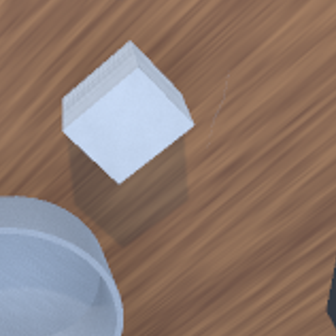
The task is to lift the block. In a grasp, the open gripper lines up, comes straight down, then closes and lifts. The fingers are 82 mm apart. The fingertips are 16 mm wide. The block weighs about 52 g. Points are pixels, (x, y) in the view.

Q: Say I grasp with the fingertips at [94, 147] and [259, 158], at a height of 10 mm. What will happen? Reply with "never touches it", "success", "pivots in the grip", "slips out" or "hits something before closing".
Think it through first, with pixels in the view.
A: Way in: a finger hits the block at [96, 162].
Answer: hits something before closing
